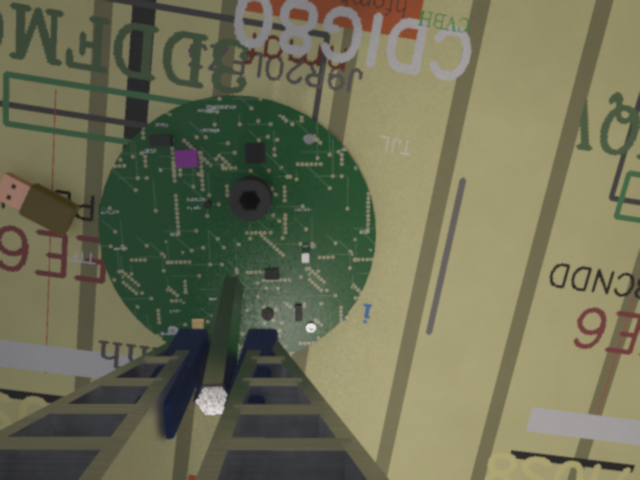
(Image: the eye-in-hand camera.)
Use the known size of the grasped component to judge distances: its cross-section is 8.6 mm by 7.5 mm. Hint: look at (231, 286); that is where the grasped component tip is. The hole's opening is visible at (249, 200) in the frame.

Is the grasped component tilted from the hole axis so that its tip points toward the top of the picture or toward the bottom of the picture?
down

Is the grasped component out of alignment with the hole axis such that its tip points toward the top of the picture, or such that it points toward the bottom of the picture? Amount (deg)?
2° down

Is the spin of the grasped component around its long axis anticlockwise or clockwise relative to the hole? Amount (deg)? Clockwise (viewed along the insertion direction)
0°

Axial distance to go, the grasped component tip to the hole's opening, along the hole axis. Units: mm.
Hard to tell when looking along the axis: probably 25 to 50 mm. A side view would help.

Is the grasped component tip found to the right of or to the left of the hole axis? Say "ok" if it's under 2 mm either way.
left

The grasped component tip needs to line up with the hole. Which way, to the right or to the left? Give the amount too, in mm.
3.5 mm right

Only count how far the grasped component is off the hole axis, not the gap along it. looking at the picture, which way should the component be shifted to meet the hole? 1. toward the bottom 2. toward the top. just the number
2

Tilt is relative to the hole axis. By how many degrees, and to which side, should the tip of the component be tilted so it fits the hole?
4° to the right

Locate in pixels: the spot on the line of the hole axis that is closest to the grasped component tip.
(238, 222)

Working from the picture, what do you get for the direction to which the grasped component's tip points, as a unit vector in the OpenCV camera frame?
[-0.11, -0.23, 0.97]
